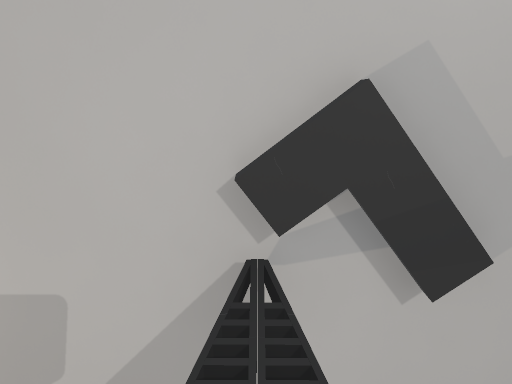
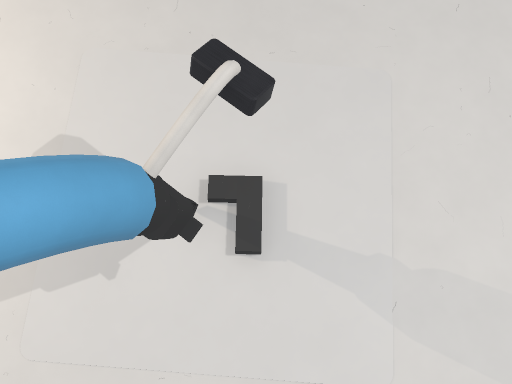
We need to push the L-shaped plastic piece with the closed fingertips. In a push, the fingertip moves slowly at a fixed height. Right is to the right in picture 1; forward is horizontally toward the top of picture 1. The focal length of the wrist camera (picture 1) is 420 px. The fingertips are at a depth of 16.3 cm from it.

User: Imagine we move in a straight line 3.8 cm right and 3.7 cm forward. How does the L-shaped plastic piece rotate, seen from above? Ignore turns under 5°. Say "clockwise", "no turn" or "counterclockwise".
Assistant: clockwise

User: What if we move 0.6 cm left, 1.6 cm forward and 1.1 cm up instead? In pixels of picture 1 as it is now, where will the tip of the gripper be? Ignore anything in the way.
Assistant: (240, 239)

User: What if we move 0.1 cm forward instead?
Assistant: (256, 266)
